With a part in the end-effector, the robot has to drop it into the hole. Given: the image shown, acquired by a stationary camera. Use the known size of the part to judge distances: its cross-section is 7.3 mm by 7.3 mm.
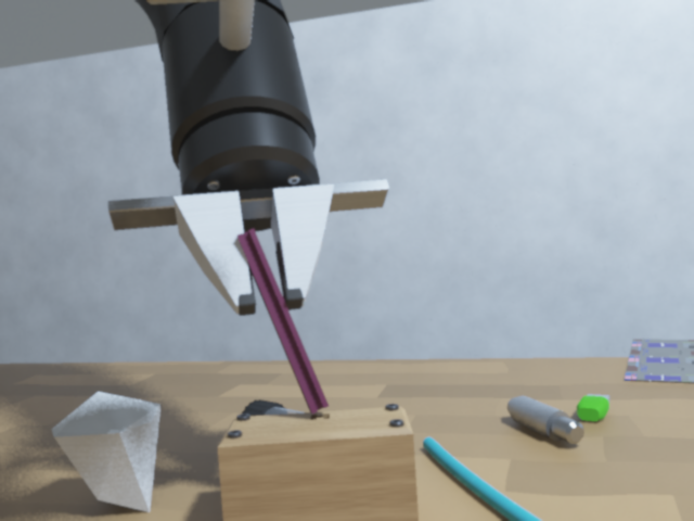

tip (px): (319, 409)
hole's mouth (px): (320, 416)
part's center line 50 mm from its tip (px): (270, 294)
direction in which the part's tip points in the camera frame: [0.39, 0.92, -0.05]
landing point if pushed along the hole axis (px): (320, 416)
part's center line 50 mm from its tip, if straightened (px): (310, 284)

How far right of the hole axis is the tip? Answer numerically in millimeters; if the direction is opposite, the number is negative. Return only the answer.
0

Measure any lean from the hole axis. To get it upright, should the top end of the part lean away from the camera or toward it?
toward

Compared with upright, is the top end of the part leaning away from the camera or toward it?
away

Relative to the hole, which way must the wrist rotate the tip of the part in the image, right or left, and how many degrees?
Left, 19 degrees

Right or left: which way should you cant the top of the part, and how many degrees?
Right, 19 degrees

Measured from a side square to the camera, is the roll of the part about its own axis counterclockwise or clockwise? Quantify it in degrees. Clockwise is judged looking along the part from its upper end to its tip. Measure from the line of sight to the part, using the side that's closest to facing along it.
Hard to tell from this view: probably between 1 degree clockwise and 28 degrees counterclockwise. A closer look or another angle would help.

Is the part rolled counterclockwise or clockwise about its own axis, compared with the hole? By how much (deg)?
Hard to tell from this view: probably between 2 degrees counterclockwise and 30 degrees counterclockwise. I'd look again from closer, or from another side.

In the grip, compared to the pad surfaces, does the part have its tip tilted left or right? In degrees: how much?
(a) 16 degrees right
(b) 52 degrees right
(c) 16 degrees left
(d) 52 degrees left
a
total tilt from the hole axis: 20 degrees
